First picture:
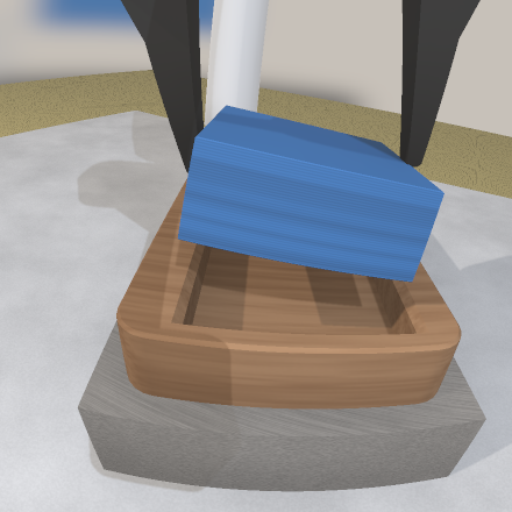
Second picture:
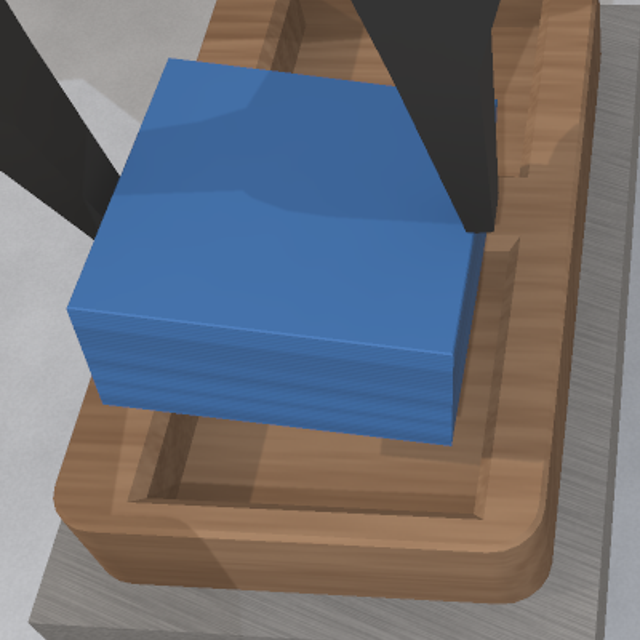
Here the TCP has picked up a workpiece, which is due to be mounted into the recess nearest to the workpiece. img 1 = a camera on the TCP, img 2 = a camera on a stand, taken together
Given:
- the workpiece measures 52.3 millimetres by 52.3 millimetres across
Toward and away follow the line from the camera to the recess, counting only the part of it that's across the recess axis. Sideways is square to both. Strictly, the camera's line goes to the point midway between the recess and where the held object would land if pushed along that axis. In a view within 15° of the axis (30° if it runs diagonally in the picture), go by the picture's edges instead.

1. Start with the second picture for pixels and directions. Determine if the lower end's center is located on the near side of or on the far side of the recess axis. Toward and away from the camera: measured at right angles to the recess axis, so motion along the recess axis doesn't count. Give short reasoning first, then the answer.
The second picture: lower end at (312,295), recess at (334,361)
The first picture: lower end at (293,218), recess at (297,264)
Let g be the gap along the axis, d the offset away from the second picture's camera, and s the offset to the right in the second picture
s ≈ 0.3 mm
In the second picture it looks 11.2 mm out along the axis: 0.61 g + 0.79 d = 11.2
In the first picture it looks 12.1 mm out along the axis: 0.85 g + 0.44 d + 0.29 s = 12.1
Solving: g = 11.3 mm, d = 5.4 mm
So: Far side

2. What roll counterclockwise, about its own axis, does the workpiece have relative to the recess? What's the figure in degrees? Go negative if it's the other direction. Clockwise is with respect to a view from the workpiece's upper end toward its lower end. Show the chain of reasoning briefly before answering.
Across its lower end, its midline runs from (150,275) to (473,314)
Matched to the recess, that would run from (150,275) to (473,314)
So it's rolled about 0°
So: 0

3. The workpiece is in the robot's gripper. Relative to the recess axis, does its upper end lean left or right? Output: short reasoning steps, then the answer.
Lower end at (312,295)
20 mm back along its center line: (301,205)
If it were straight, that would be at (281,210)
The difference has a component of 20.2 px right
At about 6.84 px/mm, that's 20.2 / 6.84 = 3.0 mm
Its upper end leans asin(3.0 / 20) = 9° that way, so its lower end points left
So: Right
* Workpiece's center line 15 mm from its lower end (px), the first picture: (306,166)
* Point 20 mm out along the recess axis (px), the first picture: (306,197)
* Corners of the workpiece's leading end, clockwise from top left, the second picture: (191,162), (492,200), (451,447), (103,405)
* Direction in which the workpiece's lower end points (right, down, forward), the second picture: [-0.08, 0.55, 0.83]
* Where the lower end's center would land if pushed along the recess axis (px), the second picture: (327,336)
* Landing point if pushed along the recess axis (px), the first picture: (289,254)

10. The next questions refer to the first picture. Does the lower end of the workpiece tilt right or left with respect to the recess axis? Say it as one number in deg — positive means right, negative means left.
-7

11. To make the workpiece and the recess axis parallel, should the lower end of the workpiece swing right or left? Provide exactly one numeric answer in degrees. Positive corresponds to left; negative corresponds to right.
-7
